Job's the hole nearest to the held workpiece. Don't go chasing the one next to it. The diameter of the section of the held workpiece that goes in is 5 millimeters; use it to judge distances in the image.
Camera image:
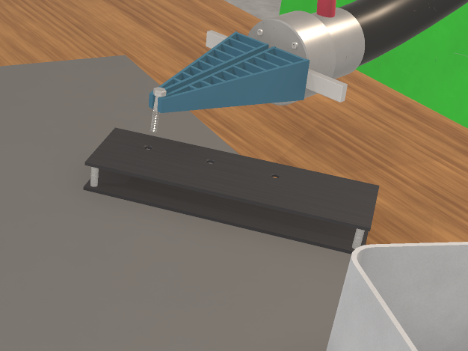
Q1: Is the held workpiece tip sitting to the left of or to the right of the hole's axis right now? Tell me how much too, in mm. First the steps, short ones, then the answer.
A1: Leading end at (153, 130), hole at (148, 147)
Gap along the axis ≈ 11.8 mm
Pushed straight in, it lands at (151, 146)
Its miss has a component of 3.6 px right
Scale that way ≈ 1.44 px/mm
Offset = 3.6 / 1.44 = 2.5 mm
Answer: 2.5 mm right
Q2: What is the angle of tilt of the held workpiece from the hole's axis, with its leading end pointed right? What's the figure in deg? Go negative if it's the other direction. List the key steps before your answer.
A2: Leading end at (153, 130)
30 mm back along its center line: (160, 90)
If it were straight, that would be at (157, 90)
The difference has a component of 2.5 px right
At about 1.49 px/mm, that's 2.5 / 1.49 = 1.7 mm
Its back end leans asin(1.7 / 30) = 3° that way, so its leading end points left
Answer: -3
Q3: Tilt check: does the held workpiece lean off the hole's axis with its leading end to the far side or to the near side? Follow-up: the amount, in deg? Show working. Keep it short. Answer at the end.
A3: If it were straight, the held workpiece would be seen about 65° from end-on
It's seen about 66° from end-on
Its back end leans 66 - 65 = 1° to the far side, so its leading end points to the near side
Answer: 1° to the near side
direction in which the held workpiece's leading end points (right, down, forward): [-0.13, 0.84, 0.53]
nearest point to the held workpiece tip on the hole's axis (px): (149, 131)
